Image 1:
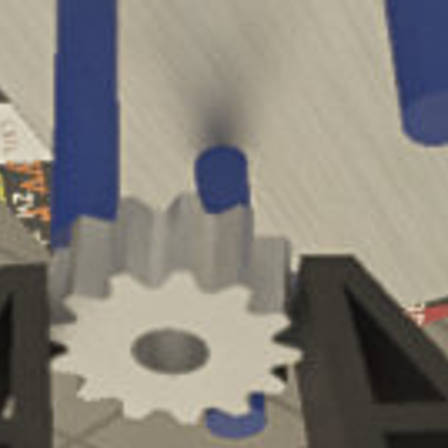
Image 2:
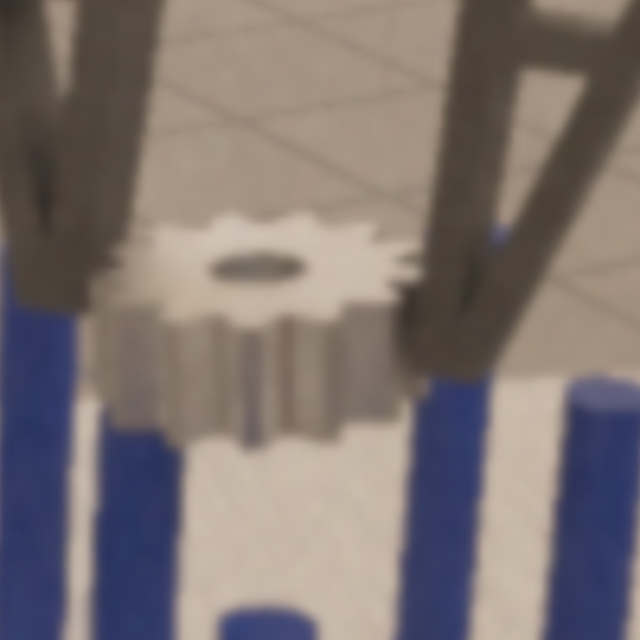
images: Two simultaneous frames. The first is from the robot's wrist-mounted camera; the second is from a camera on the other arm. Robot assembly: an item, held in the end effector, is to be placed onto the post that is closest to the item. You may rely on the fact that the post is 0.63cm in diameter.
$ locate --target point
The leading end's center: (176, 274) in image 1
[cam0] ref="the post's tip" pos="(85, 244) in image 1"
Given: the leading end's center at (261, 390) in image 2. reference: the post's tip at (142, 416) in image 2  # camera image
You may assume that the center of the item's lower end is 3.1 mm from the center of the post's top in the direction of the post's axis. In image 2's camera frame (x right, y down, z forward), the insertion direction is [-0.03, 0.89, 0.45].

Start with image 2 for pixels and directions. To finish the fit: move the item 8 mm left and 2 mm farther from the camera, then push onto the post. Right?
Not yet. Swing the item's rear end 5 degrees right, pivoting on its leading end. Then make that move, and guide it straight on.

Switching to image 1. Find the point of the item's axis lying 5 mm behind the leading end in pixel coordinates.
(172, 320)

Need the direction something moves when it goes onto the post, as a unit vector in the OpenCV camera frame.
[0.02, -0.83, 0.56]

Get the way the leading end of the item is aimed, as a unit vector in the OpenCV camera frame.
[0.10, -0.82, 0.56]

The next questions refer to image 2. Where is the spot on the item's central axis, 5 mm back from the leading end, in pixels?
(259, 317)

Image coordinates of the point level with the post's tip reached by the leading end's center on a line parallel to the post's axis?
(258, 435)

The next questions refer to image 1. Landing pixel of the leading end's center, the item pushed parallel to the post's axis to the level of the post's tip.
(175, 247)

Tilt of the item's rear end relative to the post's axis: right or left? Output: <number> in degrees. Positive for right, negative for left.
-5
